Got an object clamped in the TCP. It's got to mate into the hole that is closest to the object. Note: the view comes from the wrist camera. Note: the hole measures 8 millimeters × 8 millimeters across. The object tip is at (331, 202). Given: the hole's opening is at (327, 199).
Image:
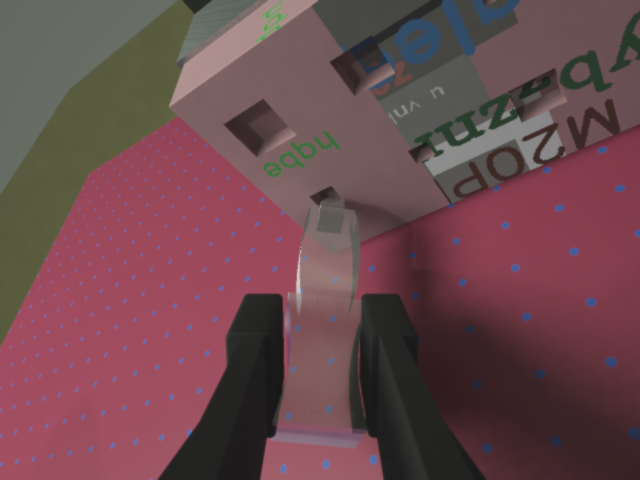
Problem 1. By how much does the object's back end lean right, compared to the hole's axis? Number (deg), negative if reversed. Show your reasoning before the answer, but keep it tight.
Tip at (331, 202)
50 mm back along its center line: (321, 359)
If it were straight, that would be at (334, 354)
The difference has a component of 13.3 px left
At about 4.21 px/mm, that's 13.3 / 4.21 = 3.2 mm
Its back end leans asin(3.2 / 50) = 4° that way, so its tip points right
Answer: -4

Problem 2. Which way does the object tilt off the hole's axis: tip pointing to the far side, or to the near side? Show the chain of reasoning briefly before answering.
If it were straight, the object would be seen about 46° from end-on
It's seen about 49° from end-on
Its back end leans 49 - 46 = 3° to the far side, so its tip points to the near side
Answer: Near side

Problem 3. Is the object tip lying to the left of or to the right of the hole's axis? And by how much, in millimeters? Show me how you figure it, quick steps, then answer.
Tip at (331, 202), hole at (327, 199)
Gap along the axis ≈ 0.8 mm
Pushed straight in, it lands at (331, 200)
Its miss has a component of 4.2 px right
Scale that way ≈ 3.29 px/mm
Offset = 4.2 / 3.29 = 1.3 mm
Answer: Right, 1.3 mm

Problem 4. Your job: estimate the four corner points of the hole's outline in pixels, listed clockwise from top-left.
(309, 196), (330, 185), (345, 201), (324, 211)

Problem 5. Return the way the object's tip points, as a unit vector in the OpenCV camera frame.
[0.06, -0.80, 0.60]

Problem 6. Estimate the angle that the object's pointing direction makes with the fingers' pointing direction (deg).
40°

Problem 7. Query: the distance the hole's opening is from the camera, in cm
14.4 cm

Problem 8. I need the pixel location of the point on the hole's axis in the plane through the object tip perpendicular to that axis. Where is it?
(327, 200)
